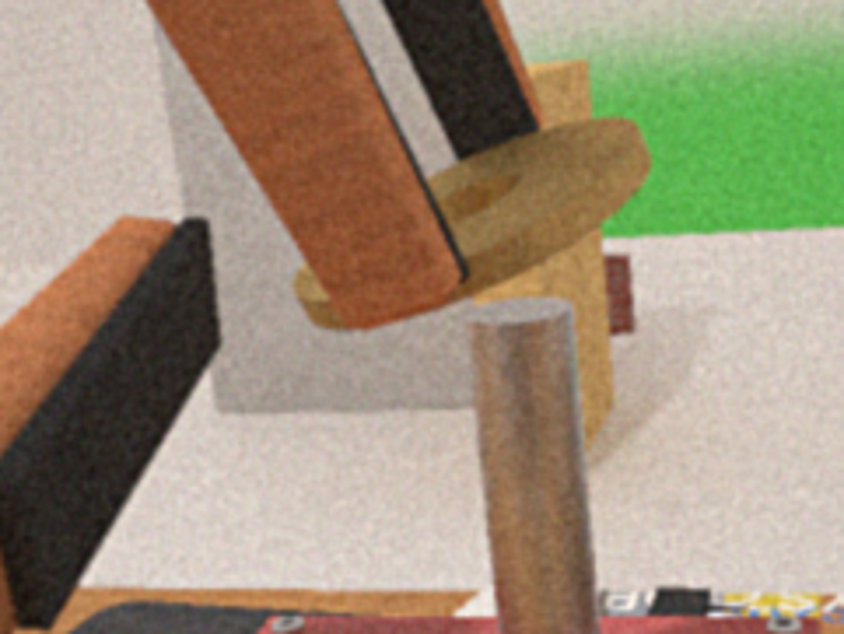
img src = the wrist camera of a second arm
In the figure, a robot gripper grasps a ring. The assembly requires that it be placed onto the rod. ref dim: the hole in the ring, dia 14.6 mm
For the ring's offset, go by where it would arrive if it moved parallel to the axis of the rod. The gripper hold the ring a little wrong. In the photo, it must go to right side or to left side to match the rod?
Right side
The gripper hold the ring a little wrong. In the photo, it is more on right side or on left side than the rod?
Left side
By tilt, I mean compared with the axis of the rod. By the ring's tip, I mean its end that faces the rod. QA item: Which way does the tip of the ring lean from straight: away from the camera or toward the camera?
The tip leans 7° away from the camera.
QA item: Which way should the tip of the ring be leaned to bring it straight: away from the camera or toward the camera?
The tip should be leaned 7° toward the camera.
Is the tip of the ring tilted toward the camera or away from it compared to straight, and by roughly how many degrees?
Away from the camera, 7°
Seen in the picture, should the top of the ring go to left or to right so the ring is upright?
right
